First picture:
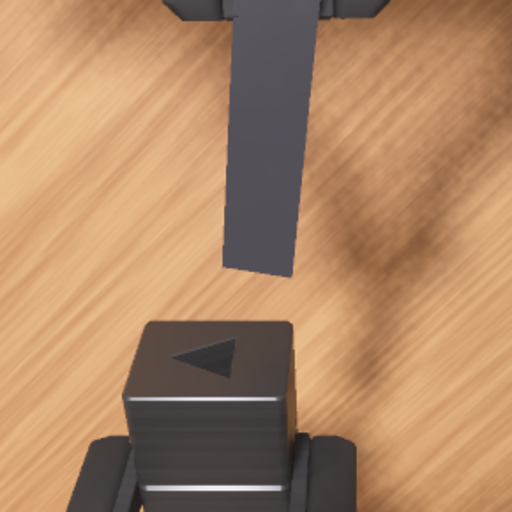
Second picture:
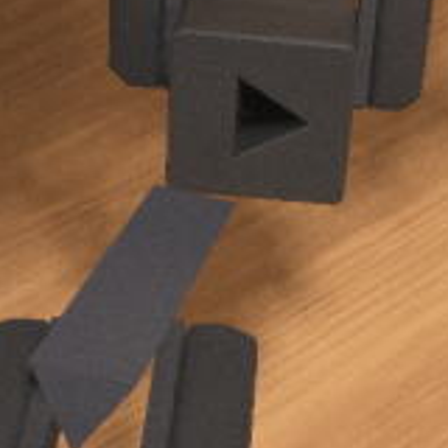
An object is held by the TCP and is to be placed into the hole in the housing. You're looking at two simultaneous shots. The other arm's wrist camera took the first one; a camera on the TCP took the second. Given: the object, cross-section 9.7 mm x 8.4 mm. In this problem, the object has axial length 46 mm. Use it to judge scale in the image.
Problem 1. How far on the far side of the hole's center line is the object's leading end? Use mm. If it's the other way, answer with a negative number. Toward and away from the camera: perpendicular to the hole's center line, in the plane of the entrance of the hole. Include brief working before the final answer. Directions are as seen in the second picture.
The second picture: leading end at [192, 215], hole at [259, 121]
The first picture: leading end at [260, 262], hole at [211, 356]
Let g be the gap along the axis, d the offset away from the second picture's camera, and s the offset to the right in the second picture
s ≈ -5.7 mm
In the second picture it looks 11.8 mm out along the axis: 0.34 g + 0.94 d + 0.04 s = 11.8
In the first picture it looks 12.2 mm out along the axis: 0.84 g + 0.52 d + 0.15 s = 12.2
Solving: g = 9.8 mm, d = 9.2 mm
=> 9.2

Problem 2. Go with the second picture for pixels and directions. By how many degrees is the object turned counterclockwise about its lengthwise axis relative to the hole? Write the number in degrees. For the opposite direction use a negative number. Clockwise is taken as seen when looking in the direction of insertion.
25

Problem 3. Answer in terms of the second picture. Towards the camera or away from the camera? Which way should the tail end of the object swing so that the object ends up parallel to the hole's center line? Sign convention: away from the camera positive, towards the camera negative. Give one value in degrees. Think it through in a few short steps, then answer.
If it were straight, the object would be seen about 24° from end-on
It's seen about 24° from end-on
Its tail end leans 24 - 24 = 0°
=> 0

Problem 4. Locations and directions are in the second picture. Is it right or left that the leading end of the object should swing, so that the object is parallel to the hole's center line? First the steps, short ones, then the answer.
Leading end at [192, 215]
30 mm back along its center line: [126, 323]
If it were straight, that would be at [165, 337]
The difference has a component of 40.6 px left
At about 10.36 px/mm, that's 40.6 / 10.36 = 3.9 mm
Its tail end leans asin(3.9 / 30) = 7° that way, so its leading end points right
=> Left

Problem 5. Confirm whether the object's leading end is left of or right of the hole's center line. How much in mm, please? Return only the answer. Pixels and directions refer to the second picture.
5.7 mm left

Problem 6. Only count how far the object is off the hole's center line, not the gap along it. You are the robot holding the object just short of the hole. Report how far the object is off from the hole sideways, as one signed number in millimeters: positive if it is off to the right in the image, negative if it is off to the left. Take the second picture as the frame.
-5.7 mm

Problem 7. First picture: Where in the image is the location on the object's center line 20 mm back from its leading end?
[270, 122]

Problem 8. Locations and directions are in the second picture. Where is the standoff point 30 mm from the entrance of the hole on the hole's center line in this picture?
[245, 222]

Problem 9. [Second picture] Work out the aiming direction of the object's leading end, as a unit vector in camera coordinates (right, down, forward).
[0.11, -0.45, 0.89]

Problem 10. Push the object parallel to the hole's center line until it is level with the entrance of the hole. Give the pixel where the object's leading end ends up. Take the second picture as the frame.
[199, 183]

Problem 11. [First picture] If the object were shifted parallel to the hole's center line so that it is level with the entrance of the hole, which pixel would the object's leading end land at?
[264, 323]

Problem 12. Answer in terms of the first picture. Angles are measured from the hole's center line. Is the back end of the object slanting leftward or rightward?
It slants rightward.

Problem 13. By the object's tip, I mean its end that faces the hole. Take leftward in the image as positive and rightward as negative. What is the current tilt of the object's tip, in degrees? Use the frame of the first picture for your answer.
7°

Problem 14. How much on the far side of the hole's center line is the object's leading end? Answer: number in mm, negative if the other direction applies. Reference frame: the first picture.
7.6
